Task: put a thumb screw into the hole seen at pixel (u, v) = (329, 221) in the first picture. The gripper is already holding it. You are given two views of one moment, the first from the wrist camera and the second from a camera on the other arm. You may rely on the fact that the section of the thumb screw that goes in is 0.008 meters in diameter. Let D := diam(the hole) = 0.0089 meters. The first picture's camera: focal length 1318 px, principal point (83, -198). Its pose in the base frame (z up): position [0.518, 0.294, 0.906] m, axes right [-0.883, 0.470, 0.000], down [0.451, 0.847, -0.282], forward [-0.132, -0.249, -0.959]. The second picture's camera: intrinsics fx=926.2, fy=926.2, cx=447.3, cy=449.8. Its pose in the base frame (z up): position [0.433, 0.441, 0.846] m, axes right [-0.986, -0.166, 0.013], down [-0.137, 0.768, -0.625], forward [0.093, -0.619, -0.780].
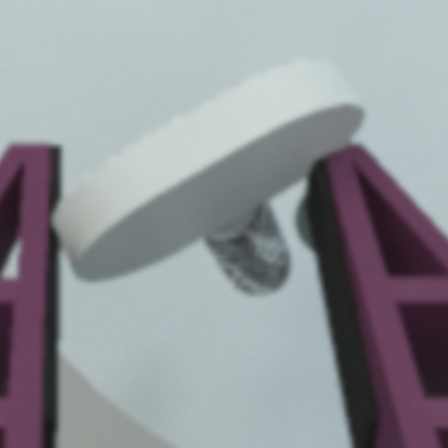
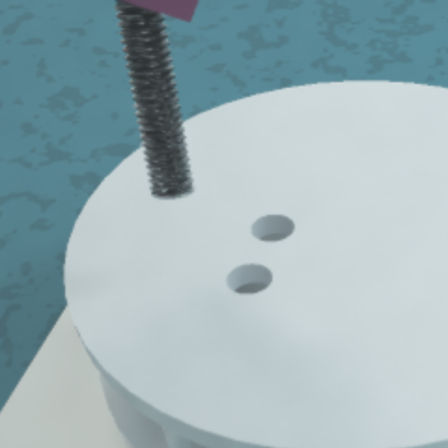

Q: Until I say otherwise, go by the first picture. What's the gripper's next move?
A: Tilt the thumb screw's tail end 12° to the right and 13° toward the bottom of the picture, pivoting on its leading end. Shift the thumb screw 11 mm to the right and 4 mm toward the top of the picture. Then guide it straight in.
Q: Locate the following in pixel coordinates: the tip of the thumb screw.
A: (258, 262)
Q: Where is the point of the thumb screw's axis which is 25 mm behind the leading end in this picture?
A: (232, 215)
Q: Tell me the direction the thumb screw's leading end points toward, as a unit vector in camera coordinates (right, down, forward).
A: [0.21, 0.48, 0.85]
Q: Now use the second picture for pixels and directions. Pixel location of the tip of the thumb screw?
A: (173, 193)
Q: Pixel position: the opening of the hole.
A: (249, 278)
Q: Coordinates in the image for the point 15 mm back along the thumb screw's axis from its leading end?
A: (157, 107)
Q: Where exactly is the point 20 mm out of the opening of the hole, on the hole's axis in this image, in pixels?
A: (232, 191)
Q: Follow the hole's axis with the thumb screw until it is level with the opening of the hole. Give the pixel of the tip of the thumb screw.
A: (192, 265)
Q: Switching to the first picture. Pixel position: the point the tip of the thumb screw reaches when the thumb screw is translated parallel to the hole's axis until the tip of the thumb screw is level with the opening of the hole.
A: (241, 255)
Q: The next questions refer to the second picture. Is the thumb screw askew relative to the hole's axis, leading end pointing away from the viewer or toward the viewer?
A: Toward
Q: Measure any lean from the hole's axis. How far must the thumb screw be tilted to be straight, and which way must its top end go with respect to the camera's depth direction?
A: 18 degrees, top end toward the camera
